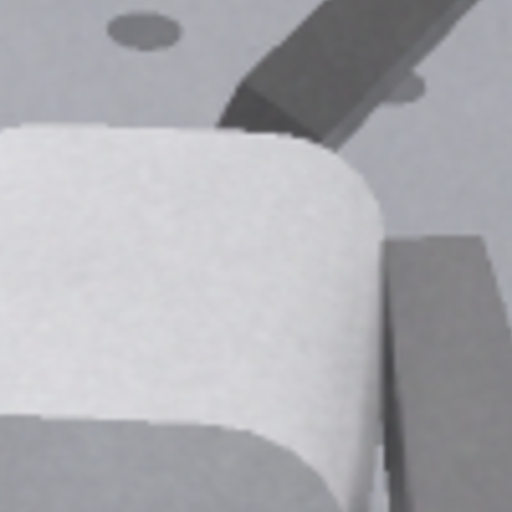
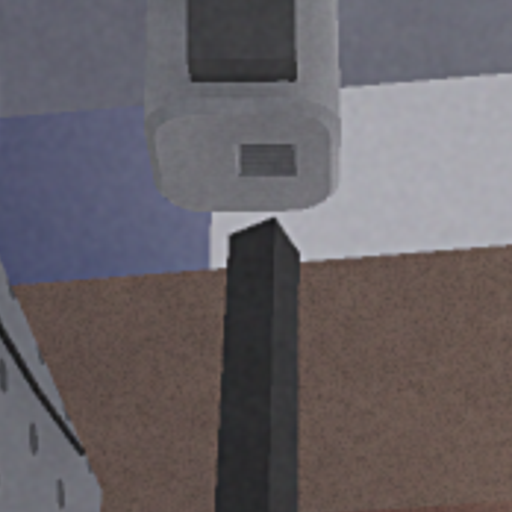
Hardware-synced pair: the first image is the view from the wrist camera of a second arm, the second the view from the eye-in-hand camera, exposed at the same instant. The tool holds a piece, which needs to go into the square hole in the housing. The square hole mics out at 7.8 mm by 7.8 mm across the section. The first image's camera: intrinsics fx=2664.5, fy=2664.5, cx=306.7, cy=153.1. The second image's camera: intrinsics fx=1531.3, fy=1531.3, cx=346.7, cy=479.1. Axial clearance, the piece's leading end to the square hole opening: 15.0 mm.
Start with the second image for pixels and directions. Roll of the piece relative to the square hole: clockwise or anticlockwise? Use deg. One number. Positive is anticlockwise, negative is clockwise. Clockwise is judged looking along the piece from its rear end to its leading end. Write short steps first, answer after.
Across its leading end, its midline runs from (241, 252) to (287, 234)
Matched to the square hole, that would run from (238, 243) to (290, 243)
So it's rolled about 26° anticlockwise
Answer: 26

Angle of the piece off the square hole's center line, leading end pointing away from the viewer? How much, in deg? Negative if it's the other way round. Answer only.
21

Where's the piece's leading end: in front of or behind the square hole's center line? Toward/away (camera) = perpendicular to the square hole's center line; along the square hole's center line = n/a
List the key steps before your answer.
The second image: leading end at (264, 243), square hole at (265, 160)
The first image: leading end at (262, 144), square hole at (184, 257)
Let g be the gap along the axis, d the offset away from the second image's camera, and s the offset to the right in the second image
s ≈ -0.4 mm
In the second image it looks 11.0 mm out along the axis: 0.85 g + 0.53 d = 11.0
In the first image it looks 3.5 mm across the axis (right is positive): -0.97 d - 0.26 s = 3.5
Solving: g = 15.1 mm, d = -3.5 mm
Answer: in front

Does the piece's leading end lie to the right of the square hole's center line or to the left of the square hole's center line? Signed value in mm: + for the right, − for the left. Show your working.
Leading end at (264, 243), square hole at (265, 160)
Gap along the axis ≈ 15.0 mm
Pushed straight in, it lands at (263, 147)
Its miss has a component of 2.5 px to the left
Scale that way ≈ 7.19 px/mm
Offset = 2.5 / 7.19 = 0.3 mm
Answer: -0.3

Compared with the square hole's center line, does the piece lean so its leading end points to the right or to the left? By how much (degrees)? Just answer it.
right, 1 degree

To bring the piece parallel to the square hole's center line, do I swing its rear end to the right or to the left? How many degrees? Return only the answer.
right, 1 degree
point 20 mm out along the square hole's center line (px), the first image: (220, 104)
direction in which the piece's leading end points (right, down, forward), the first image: [-0.44, 0.45, -0.78]
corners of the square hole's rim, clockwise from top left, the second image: (236, 145), (293, 144), (294, 174), (239, 175)
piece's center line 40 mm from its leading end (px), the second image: (258, 467)
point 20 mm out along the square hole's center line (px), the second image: (267, 288)
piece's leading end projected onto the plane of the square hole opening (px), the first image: (237, 262)
